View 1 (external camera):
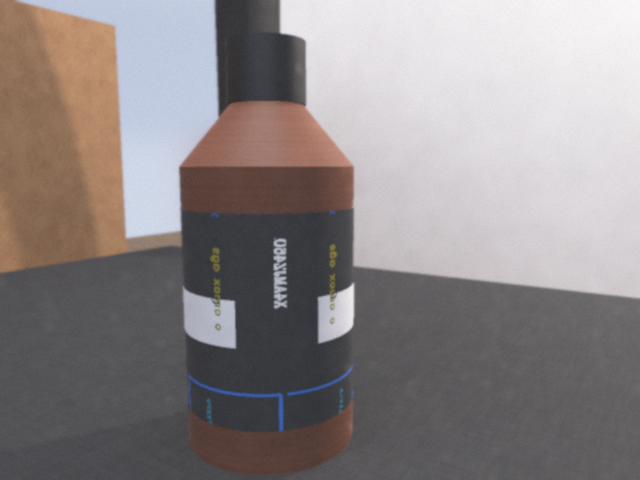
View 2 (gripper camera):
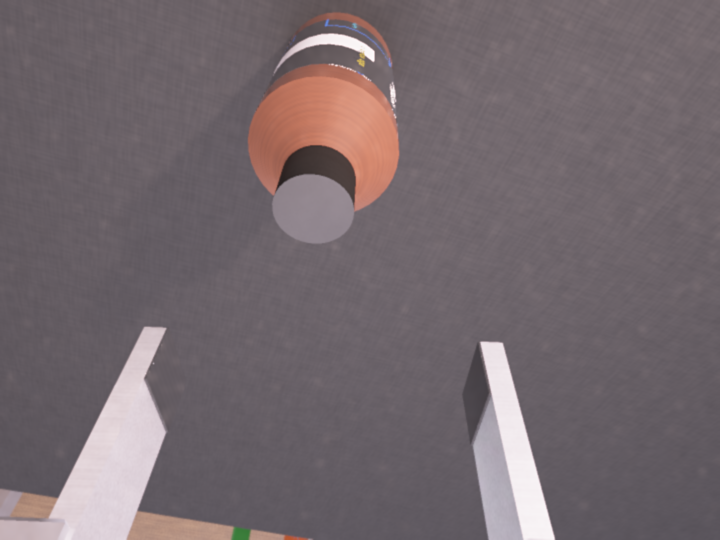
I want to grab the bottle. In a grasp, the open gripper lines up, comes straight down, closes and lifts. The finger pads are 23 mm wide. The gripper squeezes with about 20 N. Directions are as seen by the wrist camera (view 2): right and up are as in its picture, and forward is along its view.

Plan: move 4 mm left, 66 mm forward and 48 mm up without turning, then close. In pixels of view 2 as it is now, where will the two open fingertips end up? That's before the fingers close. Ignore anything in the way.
(230, 208) and (421, 217)

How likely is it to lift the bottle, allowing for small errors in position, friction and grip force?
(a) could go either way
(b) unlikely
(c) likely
a
